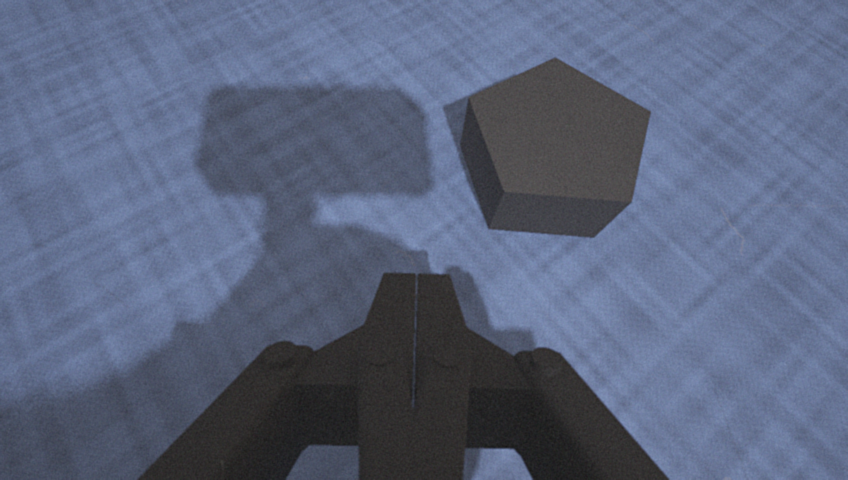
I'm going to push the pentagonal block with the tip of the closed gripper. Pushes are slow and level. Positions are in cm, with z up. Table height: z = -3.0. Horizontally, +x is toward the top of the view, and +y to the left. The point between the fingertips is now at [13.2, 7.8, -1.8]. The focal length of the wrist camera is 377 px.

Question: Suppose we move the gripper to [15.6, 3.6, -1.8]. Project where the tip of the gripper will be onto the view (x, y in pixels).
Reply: [580, 209]

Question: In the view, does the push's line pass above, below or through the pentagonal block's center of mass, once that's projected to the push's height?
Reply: Below it

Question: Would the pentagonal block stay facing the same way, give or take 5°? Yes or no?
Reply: No

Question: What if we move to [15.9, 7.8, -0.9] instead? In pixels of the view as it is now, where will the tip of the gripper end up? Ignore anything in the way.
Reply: [417, 179]
